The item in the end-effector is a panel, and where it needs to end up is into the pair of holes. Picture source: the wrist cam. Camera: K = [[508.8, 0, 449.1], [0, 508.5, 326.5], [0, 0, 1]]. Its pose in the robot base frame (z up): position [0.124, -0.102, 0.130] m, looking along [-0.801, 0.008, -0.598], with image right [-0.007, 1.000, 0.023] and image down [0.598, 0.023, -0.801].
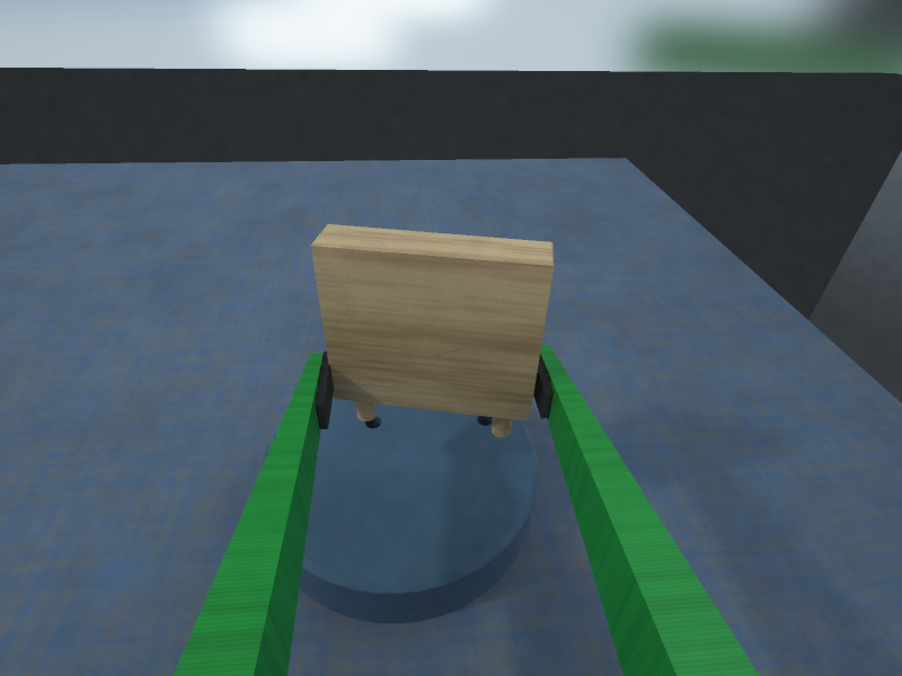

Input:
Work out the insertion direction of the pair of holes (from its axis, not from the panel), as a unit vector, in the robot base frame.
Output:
[0.00, 0.00, -1.00]
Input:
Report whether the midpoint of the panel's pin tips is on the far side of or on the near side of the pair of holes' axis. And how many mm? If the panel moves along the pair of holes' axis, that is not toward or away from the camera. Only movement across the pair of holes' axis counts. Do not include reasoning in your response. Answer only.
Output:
23 mm to the near side
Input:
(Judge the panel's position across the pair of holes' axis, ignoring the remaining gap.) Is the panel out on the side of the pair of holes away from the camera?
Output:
No
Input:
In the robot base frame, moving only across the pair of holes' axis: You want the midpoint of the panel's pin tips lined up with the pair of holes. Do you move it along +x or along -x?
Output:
-x
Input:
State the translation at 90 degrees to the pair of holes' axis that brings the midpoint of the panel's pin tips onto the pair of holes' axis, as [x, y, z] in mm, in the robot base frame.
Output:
[-23.0, -1.9, 0.0]
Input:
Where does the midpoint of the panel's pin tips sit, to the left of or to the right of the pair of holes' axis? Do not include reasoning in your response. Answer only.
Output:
right
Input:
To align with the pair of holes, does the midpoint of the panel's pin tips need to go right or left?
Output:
left
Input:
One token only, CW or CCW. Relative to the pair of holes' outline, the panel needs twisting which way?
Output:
CCW
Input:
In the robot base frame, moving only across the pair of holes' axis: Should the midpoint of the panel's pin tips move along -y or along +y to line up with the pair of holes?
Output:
-y
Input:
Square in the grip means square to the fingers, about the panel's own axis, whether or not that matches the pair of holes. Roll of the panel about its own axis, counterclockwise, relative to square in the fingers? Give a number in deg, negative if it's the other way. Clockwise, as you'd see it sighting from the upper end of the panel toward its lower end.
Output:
-13
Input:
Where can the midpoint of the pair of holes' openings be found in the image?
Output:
(429, 420)
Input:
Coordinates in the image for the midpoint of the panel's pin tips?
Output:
(433, 423)
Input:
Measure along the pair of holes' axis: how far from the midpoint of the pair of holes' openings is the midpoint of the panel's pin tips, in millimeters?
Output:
24 mm
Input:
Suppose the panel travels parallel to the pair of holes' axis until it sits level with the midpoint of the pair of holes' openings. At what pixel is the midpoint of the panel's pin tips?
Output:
(432, 473)
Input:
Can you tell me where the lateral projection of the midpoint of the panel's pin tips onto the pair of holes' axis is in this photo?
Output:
(429, 372)
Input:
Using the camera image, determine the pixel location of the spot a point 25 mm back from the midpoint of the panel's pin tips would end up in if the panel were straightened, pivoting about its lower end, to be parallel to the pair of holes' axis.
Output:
(433, 360)
